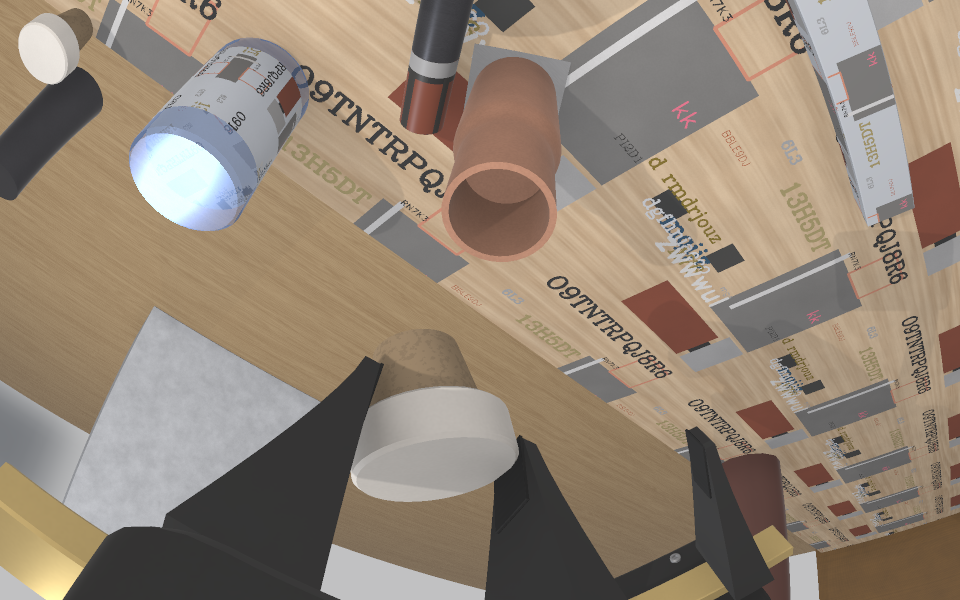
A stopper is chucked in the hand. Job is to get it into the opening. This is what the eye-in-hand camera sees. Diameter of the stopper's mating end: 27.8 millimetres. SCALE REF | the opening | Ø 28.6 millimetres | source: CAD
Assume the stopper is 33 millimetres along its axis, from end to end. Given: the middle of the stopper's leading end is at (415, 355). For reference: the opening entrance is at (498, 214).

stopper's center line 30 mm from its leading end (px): (434, 460)
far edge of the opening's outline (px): (489, 255)
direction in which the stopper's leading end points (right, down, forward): [-0.21, -0.76, 0.62]
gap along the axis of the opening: 35.1 mm
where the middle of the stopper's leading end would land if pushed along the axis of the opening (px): (436, 274)
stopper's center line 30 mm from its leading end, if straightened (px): (392, 449)
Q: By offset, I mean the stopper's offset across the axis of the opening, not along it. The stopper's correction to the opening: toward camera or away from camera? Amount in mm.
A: Toward camera, 25.5 mm.
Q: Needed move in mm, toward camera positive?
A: 25.5 mm
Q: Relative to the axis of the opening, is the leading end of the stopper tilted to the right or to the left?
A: left
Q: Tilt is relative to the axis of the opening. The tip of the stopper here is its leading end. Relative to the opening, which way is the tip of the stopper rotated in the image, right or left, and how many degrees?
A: Left, 19 degrees
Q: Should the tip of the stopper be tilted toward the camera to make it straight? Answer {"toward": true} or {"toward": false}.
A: {"toward": false}
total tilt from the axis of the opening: 21 degrees
